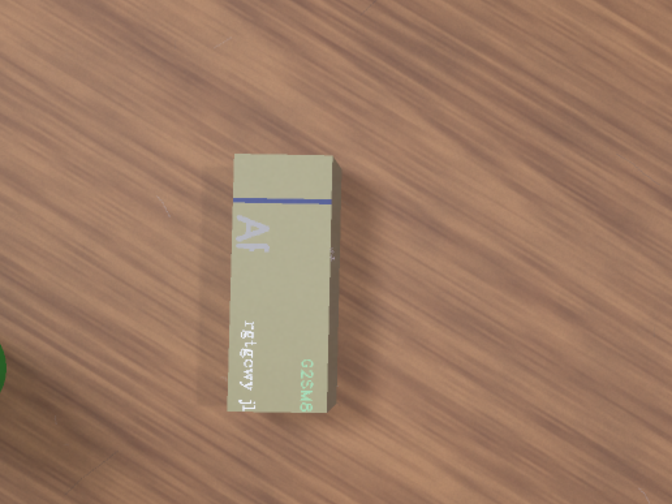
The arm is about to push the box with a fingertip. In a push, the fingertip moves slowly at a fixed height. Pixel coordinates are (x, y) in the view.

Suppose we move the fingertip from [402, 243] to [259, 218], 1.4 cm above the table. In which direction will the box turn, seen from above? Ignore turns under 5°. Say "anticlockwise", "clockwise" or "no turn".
anticlockwise
